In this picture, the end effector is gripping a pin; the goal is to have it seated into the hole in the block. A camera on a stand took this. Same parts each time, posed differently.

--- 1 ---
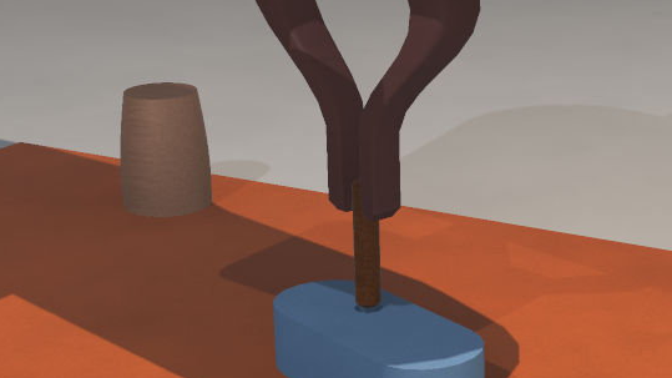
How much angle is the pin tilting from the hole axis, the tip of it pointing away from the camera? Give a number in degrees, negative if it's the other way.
0
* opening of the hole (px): (368, 307)
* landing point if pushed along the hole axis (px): (368, 307)

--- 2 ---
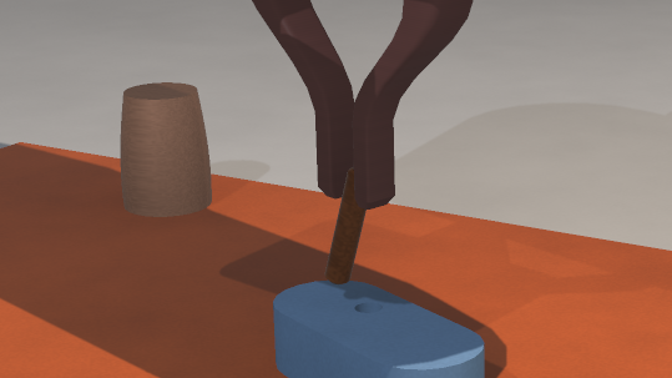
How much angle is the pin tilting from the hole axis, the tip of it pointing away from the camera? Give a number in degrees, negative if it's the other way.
15
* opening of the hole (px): (368, 307)
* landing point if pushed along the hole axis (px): (337, 302)

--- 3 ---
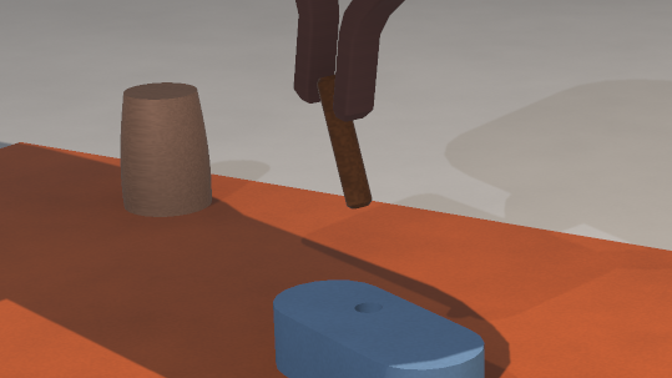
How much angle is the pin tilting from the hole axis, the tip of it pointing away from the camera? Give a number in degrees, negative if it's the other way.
-13
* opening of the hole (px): (368, 307)
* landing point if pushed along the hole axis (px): (363, 311)

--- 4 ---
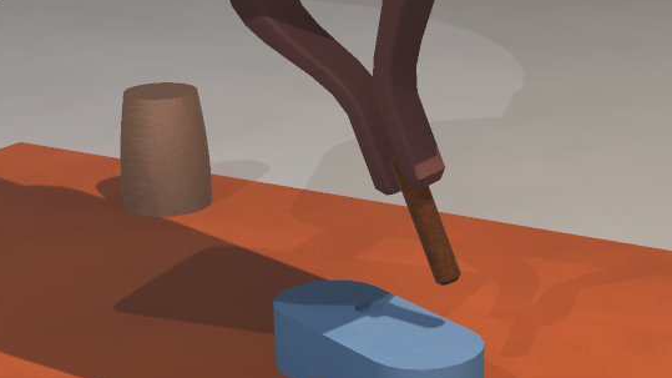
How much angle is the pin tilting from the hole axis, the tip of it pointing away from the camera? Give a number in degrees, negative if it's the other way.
-10
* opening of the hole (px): (368, 307)
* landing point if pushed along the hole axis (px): (450, 331)

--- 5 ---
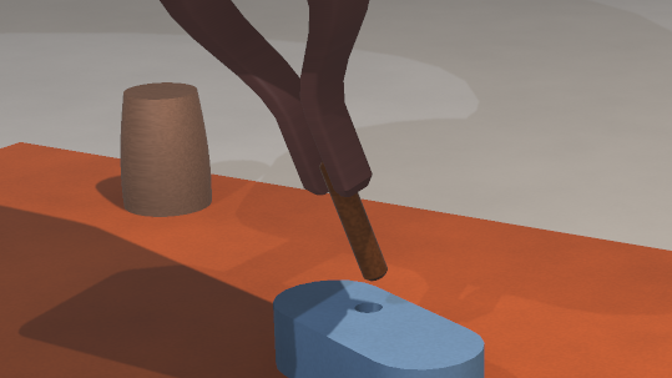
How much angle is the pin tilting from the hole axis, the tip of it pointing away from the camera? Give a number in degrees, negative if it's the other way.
2
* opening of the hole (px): (368, 307)
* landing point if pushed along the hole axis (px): (378, 311)

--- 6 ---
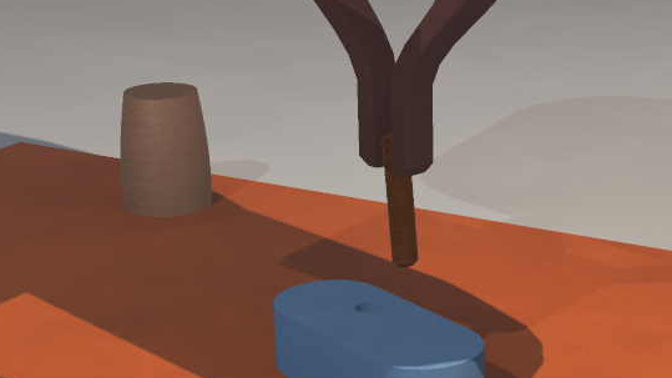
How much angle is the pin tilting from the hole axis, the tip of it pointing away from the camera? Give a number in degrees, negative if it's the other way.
-2
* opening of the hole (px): (368, 307)
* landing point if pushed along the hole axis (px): (406, 315)

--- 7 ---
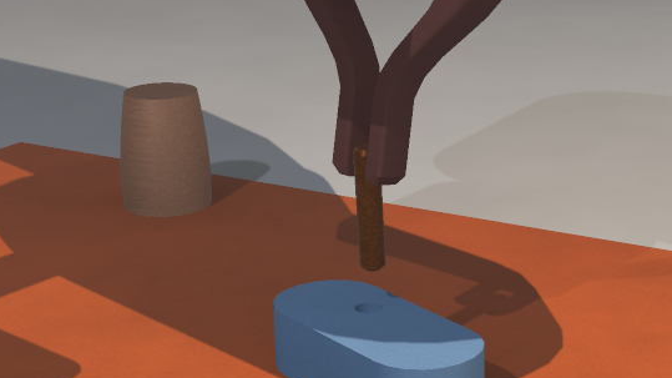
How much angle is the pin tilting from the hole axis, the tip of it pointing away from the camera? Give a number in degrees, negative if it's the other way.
8
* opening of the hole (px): (368, 307)
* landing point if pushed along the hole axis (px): (374, 306)

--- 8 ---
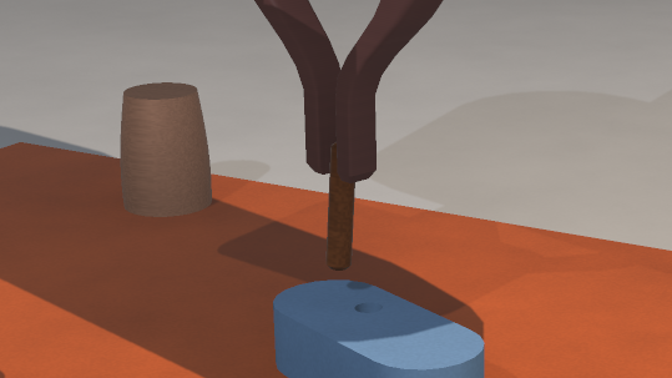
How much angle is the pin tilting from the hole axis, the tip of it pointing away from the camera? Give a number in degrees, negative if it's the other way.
-3
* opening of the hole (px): (368, 307)
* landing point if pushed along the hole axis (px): (339, 295)
